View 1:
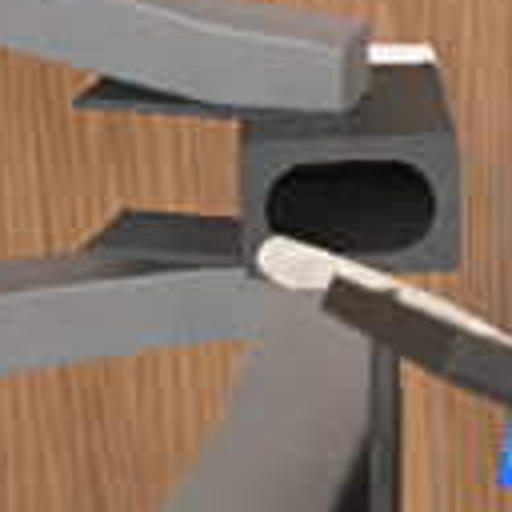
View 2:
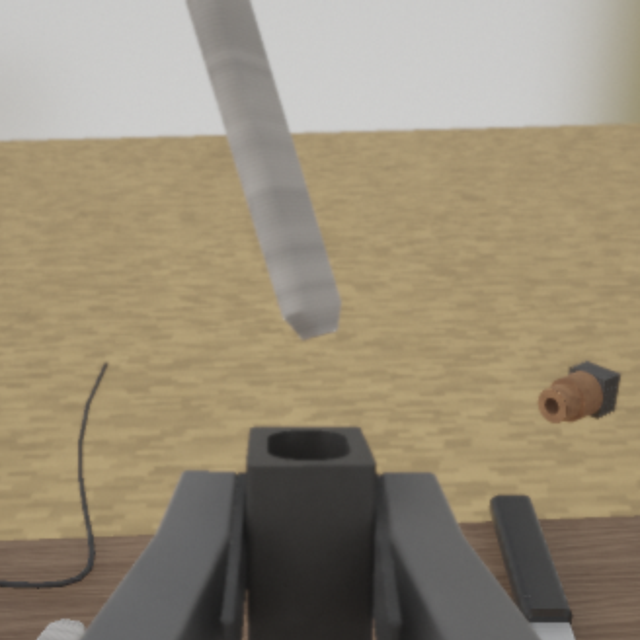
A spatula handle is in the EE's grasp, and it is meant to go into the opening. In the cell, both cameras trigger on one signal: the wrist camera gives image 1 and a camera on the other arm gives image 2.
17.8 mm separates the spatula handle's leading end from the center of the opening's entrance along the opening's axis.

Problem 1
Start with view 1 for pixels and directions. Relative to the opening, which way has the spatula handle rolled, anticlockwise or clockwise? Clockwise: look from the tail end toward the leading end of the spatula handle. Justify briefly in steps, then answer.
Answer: Across its leading end, its midline runs from (306, 282) to (316, 259)
Matched to the opening, that would run from (312, 283) to (310, 258)
So it's rolled about 26° clockwise
Answer: clockwise

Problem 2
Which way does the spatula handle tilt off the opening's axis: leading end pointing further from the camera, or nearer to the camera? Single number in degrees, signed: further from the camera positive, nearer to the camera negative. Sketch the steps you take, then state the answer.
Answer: Leading end at (311, 270)
50 mm back along its center line: (381, 303)
If it were straight, that would be at (318, 457)
The difference has a component of 136.8 px nearer to the camera
At about 9.38 px/mm, that's 136.8 / 9.38 = 14.6 mm
Its tail end leans asin(14.6 / 50) = 17° that way, so its leading end points further from the camera
Answer: 17

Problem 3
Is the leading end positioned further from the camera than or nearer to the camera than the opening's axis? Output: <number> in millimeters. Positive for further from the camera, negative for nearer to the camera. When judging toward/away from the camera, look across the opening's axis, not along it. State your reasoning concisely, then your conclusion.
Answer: View 1: leading end at (311, 270), opening at (350, 208)
View 2: leading end at (320, 335), opening at (308, 444)
Let g be the gap along the axis, d the offset away from view 1's camera, and s the offset to the right in view 1
s ≈ -5.4 mm
In view 1 it looks 7.2 mm out along the axis: 0.33 g + 0.94 d + 0.03 s = 7.2
In view 2 it looks 16.2 mm out along the axis: 0.98 g + 0.01 d + 0.22 s = 16.2
Solving: g = 17.7 mm, d = 1.6 mm
Answer: 1.6

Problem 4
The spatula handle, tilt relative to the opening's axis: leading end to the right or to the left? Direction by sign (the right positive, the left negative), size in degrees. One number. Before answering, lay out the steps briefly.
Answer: Leading end at (311, 270)
50 mm back along its center line: (381, 303)
If it were straight, that would be at (318, 457)
The difference has a component of 73.4 px to the right
At about 10.33 px/mm, that's 73.4 / 10.33 = 7.1 mm
Its tail end leans asin(7.1 / 50) = 8° that way, so its leading end points to the left
Answer: -8

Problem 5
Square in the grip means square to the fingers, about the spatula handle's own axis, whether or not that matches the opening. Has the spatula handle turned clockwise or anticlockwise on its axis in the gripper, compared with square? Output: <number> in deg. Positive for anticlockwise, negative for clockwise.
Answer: -24

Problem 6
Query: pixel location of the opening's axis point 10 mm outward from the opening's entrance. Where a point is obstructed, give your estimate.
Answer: (353, 234)

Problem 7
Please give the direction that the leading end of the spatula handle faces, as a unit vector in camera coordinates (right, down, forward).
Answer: [-0.21, -0.07, 0.98]

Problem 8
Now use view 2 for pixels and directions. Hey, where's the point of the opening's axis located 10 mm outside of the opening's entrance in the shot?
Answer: (308, 381)

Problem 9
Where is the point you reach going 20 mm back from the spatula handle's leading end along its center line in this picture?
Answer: (280, 204)

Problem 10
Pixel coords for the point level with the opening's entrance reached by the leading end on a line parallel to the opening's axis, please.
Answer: (319, 451)

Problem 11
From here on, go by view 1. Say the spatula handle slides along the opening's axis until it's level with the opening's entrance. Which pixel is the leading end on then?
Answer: (309, 221)
